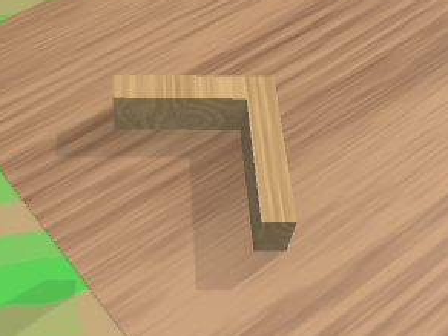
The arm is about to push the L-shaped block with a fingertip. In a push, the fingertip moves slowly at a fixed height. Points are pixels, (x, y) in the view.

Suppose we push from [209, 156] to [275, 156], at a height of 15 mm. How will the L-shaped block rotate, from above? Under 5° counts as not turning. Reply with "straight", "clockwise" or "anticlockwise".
anticlockwise

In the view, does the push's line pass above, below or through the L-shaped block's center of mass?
Below it

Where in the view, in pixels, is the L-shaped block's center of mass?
[225, 134]

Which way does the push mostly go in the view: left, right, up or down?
right
